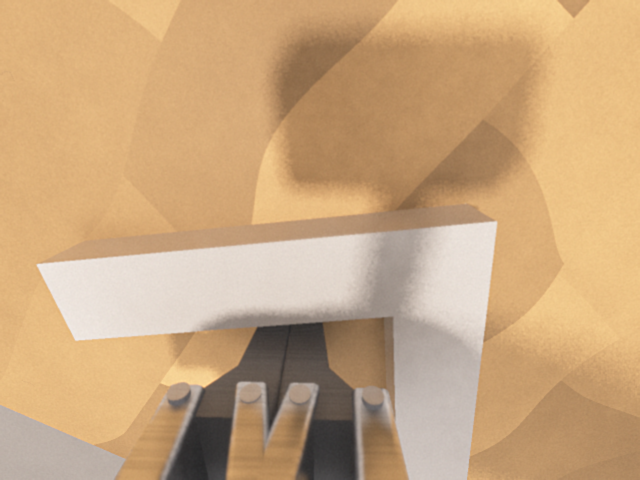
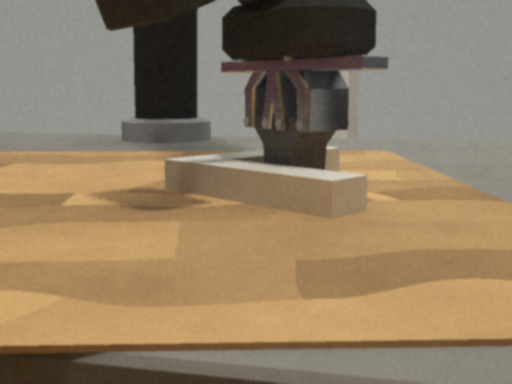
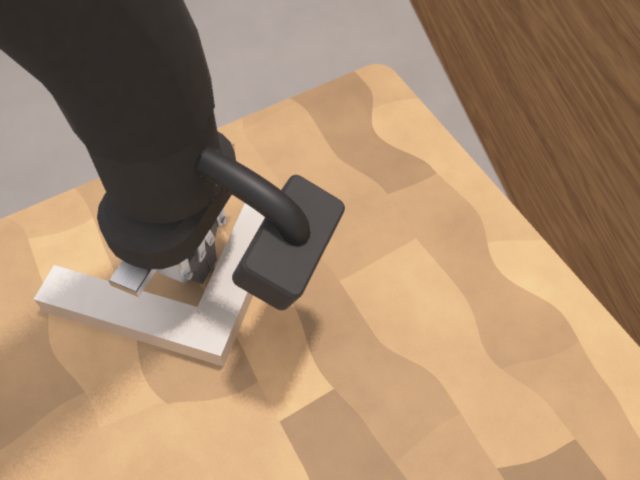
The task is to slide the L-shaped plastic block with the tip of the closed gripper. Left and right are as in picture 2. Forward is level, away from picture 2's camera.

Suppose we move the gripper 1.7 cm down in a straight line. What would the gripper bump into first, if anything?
The table
